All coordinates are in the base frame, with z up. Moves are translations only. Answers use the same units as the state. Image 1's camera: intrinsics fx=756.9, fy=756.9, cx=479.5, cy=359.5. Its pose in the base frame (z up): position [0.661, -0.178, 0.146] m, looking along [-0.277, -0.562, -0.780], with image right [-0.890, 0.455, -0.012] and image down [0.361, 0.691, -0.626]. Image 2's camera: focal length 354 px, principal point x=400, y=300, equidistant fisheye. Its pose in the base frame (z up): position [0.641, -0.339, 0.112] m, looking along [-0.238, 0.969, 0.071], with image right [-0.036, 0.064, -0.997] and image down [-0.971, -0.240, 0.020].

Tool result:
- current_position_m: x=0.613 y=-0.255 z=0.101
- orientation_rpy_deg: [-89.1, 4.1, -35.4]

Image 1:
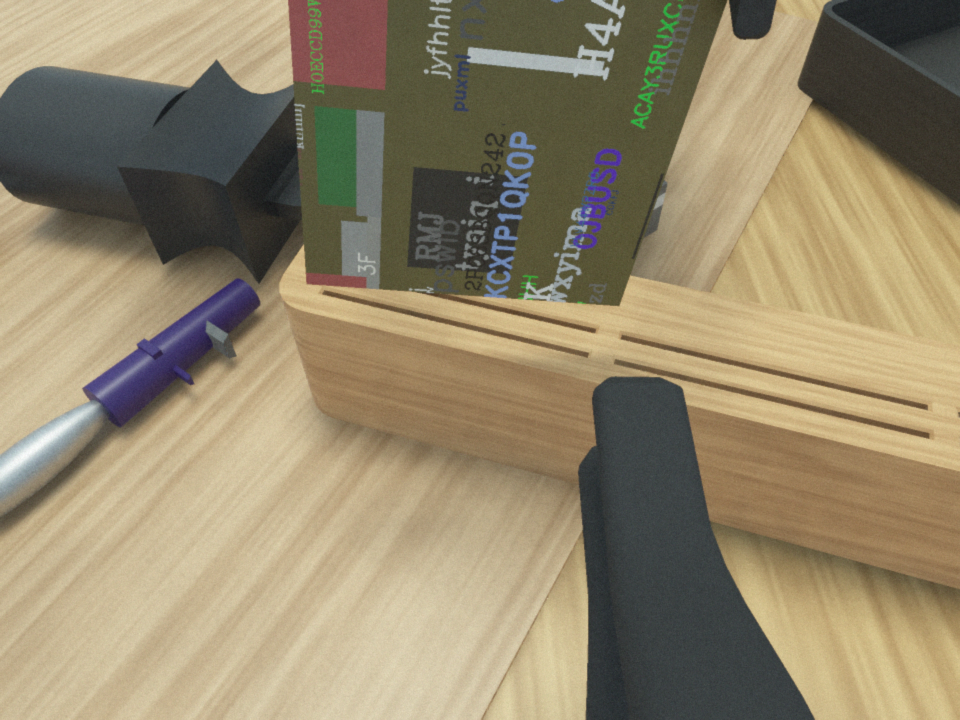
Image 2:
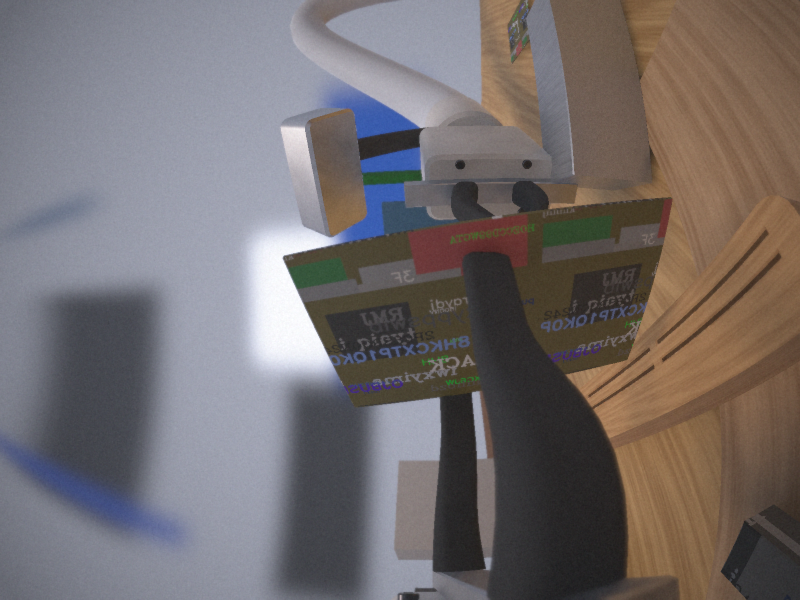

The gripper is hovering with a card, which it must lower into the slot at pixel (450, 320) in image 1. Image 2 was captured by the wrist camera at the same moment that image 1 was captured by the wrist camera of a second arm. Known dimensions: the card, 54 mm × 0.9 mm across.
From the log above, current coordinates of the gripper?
x=0.613 y=-0.255 z=0.101
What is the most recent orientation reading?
[-89.1, 4.1, -35.4]
